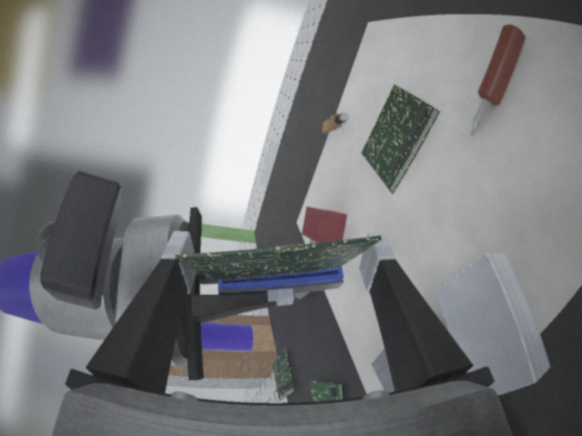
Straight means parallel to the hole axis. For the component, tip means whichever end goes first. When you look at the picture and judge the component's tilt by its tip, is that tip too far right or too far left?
The tip is too far left.
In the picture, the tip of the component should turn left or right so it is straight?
right
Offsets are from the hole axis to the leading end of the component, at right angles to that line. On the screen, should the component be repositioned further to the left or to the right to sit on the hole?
It should be repositioned further to the right.
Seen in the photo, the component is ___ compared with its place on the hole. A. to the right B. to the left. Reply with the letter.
B
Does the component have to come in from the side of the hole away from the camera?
No
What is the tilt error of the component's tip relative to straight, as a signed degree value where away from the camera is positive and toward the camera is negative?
+9°
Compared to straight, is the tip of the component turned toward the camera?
No
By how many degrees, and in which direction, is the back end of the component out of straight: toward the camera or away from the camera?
9°, toward the camera
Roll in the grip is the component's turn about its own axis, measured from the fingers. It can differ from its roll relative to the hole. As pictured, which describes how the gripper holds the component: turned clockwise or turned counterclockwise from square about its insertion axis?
It's held turned counterclockwise from square.
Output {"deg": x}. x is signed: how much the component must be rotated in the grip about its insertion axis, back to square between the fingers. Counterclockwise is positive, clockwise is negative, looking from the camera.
{"deg": -6}
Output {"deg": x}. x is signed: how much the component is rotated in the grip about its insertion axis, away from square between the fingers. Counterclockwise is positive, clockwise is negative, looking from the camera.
{"deg": 6}
